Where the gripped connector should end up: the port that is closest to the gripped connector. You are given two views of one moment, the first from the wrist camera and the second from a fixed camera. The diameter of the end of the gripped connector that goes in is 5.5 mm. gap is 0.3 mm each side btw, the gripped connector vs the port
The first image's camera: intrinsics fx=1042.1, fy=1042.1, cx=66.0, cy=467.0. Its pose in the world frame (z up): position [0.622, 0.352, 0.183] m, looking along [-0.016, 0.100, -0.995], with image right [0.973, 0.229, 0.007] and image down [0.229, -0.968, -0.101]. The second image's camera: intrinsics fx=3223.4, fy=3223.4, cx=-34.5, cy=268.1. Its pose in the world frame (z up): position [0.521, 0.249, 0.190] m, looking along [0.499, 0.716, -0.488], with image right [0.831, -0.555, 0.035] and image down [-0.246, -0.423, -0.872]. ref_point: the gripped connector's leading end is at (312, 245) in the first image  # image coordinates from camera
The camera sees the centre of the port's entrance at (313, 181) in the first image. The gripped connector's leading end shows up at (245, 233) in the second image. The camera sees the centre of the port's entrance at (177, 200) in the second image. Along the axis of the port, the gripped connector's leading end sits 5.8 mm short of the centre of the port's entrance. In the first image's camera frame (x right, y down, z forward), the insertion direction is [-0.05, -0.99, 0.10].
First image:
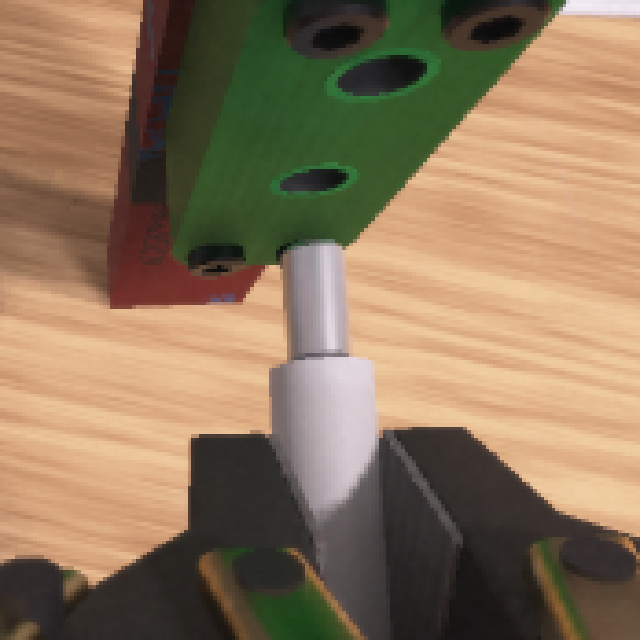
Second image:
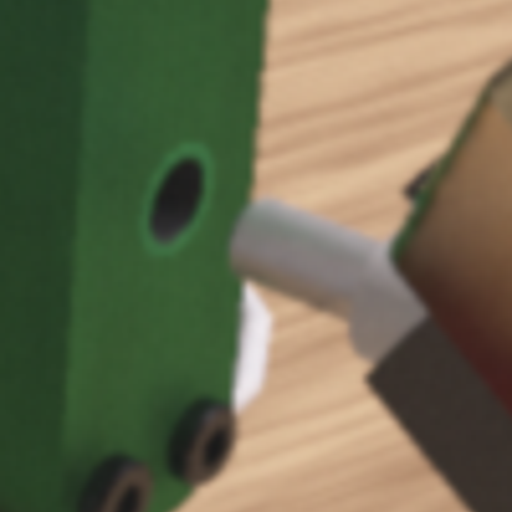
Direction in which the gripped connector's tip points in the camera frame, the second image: [-0.76, -0.34, 0.56]
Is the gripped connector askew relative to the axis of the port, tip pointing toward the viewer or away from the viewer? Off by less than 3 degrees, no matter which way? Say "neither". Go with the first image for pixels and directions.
neither
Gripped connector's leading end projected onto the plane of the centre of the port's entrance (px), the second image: (171, 203)
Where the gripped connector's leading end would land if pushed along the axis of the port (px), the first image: (307, 181)
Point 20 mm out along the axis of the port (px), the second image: (441, 307)
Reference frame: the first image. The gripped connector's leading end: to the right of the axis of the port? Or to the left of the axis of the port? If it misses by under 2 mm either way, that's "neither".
neither
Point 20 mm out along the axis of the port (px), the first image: (331, 403)
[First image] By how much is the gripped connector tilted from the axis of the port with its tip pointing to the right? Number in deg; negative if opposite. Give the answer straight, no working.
0.9
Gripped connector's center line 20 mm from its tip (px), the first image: (326, 470)
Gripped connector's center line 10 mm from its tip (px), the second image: (377, 287)
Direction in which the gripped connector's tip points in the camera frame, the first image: [-0.04, -0.99, 0.11]
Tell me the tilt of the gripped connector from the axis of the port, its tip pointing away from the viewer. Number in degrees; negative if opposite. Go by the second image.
1.1
